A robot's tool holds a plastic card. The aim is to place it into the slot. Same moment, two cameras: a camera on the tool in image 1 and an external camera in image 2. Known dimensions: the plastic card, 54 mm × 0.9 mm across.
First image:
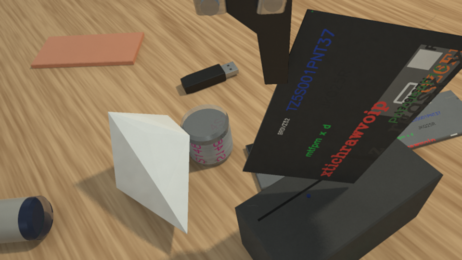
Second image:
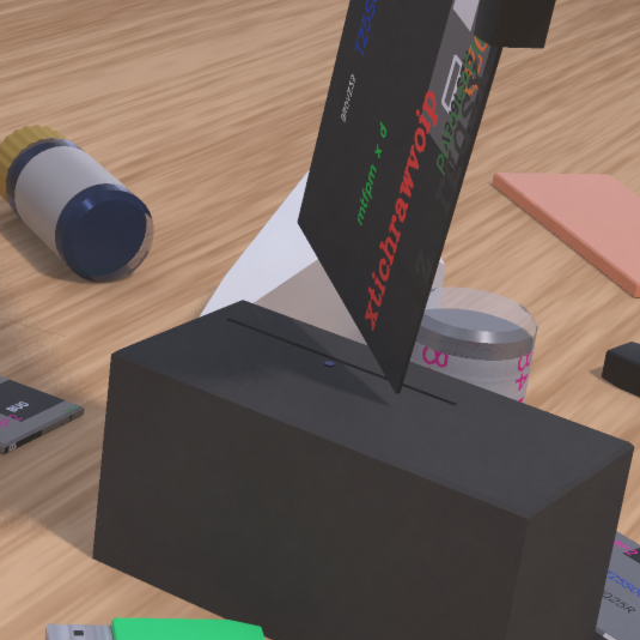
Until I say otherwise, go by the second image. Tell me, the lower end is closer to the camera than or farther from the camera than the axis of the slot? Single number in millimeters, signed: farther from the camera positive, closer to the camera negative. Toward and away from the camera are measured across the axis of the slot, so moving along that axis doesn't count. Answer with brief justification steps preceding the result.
The second image: lower end at (346, 305), slot at (338, 360)
The first image: lower end at (299, 177), slot at (303, 190)
Let g be the gap along the axis, d the offset away from the second image's camera, and s the offset to the right in the second image
s ≈ 0.0 mm
In the second image it looks 11.0 mm out along the axis: 0.92 g + 0.38 d = 11.0
In the first image it looks -2.8 mm across the axis (right is positive): -0.96 d + 0.27 s = -2.8
Solving: g = 10.8 mm, d = 2.9 mm
So: +2.9
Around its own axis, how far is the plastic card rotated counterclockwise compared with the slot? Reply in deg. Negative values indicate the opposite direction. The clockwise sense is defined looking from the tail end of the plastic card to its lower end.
-33
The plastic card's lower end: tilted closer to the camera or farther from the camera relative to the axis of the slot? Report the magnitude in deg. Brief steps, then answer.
If it were straight, the plastic card would be seen about 69° from end-on
It's seen about 54° from end-on
Its tail end leans 69 - 54 = 15° closer to the camera, so its lower end points farther from the camera
So: Farther, 15 deg
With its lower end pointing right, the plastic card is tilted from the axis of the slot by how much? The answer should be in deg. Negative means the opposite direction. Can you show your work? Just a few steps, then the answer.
Lower end at (346, 305)
50 mm back along its center line: (403, 89)
If it were straight, that would be at (381, 56)
The difference has a component of 25.6 px right
At about 5.43 px/mm, that's 25.6 / 5.43 = 4.7 mm
Its tail end leans asin(4.7 / 50) = 5° that way, so its lower end points left
So: -5
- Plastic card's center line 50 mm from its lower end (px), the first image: (344, 108)
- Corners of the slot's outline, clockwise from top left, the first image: (259, 218), (343, 163), (345, 165), (260, 220)
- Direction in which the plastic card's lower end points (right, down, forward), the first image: [-0.18, 0.59, 0.78]
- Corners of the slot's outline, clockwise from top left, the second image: (230, 321), (233, 319), (452, 402), (449, 403)
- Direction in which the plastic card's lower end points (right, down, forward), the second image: [-0.22, 0.73, 0.64]
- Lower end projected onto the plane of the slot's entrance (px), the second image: (339, 355)
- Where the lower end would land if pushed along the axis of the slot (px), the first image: (298, 188)
